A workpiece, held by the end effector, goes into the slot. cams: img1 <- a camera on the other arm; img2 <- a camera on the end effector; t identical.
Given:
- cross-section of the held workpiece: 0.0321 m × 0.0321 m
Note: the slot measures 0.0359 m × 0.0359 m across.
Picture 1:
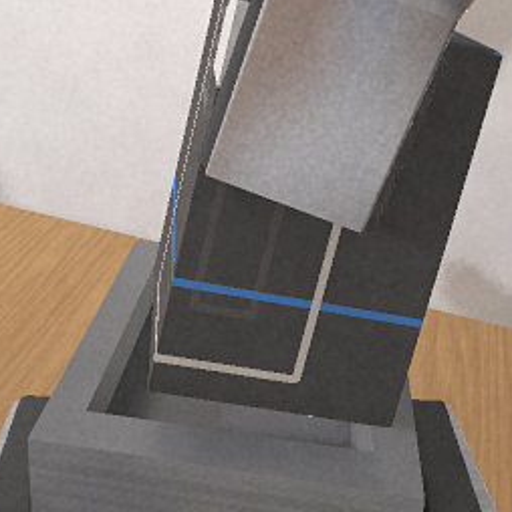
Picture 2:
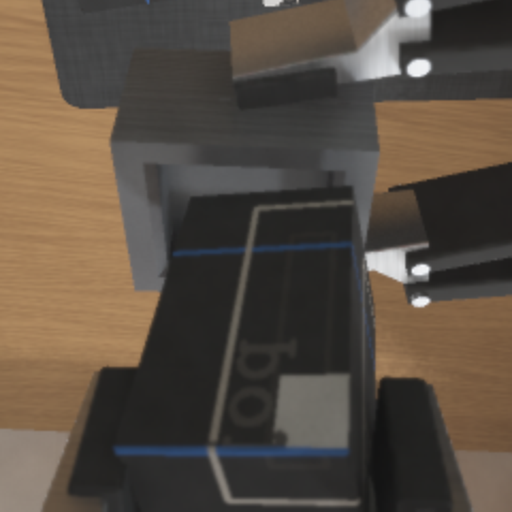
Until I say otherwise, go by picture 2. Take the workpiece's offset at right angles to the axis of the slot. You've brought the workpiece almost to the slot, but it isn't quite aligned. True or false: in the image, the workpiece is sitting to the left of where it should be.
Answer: False
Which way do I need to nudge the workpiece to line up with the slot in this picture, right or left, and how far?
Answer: Left, 8.6 mm
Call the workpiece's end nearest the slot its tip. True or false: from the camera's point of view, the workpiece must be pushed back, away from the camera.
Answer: True
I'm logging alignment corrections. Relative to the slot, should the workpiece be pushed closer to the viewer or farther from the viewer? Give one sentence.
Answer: It should be pushed farther from the viewer.
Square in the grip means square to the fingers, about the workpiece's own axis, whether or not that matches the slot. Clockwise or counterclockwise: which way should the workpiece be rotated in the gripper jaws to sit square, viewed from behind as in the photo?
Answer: Clockwise
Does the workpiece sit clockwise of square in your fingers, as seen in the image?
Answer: No
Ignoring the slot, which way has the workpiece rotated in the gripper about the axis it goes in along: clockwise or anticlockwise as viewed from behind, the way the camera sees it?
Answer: anticlockwise
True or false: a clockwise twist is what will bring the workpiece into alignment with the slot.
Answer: True
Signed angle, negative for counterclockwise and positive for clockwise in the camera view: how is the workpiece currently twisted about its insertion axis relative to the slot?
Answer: -13°
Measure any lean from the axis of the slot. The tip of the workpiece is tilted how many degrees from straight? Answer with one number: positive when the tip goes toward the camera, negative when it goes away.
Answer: -11°
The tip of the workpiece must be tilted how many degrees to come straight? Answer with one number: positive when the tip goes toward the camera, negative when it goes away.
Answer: +11°
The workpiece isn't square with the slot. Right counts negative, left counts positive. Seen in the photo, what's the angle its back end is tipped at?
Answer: 5°
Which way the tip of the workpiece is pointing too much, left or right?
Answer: It points too much to the right.
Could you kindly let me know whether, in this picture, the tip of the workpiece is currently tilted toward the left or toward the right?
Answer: The tip is tilted toward the right.
